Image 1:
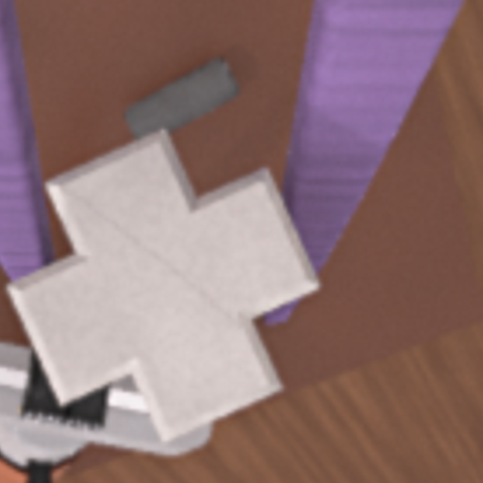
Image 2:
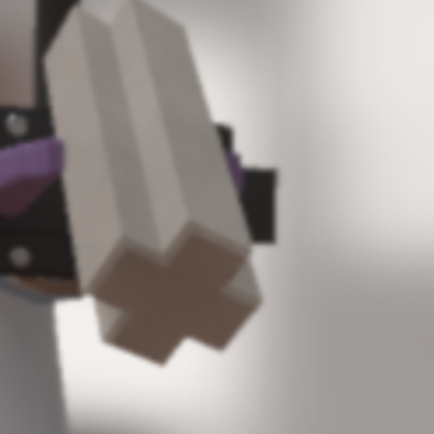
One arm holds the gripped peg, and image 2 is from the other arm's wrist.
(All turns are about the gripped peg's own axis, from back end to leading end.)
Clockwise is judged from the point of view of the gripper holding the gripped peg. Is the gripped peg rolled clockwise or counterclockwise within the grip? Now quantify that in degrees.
25° counterclockwise

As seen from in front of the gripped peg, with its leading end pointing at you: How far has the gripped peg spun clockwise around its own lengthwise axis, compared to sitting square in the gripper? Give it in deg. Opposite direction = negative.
25

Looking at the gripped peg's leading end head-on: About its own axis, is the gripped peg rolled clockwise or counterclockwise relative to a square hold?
clockwise

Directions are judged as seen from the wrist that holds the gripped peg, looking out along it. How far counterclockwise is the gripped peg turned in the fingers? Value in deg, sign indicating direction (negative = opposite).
25
